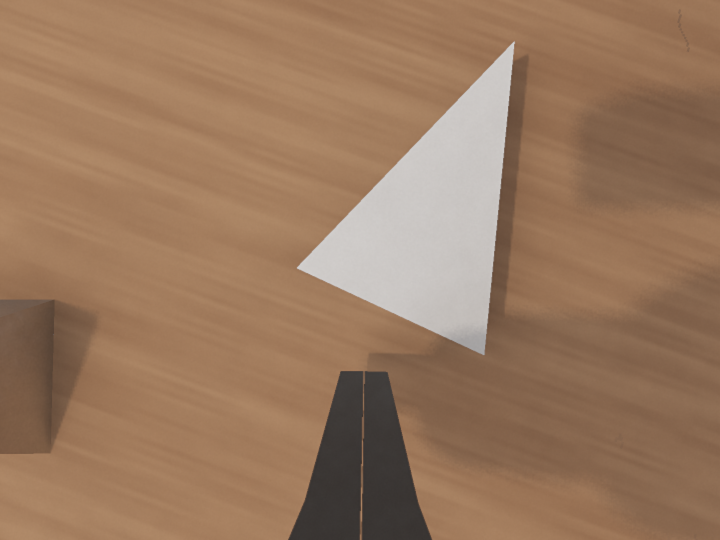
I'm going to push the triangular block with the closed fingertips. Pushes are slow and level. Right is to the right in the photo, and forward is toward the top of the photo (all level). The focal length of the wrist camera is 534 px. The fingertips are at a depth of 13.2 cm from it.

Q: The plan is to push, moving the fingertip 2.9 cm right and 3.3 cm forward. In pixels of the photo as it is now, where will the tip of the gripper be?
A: (482, 245)

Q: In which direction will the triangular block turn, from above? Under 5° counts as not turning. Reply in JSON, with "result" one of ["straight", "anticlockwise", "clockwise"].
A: {"result": "anticlockwise"}

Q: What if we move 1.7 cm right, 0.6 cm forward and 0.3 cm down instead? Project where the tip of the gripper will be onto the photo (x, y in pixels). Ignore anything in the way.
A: (430, 353)

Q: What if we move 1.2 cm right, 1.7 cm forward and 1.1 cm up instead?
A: (415, 314)
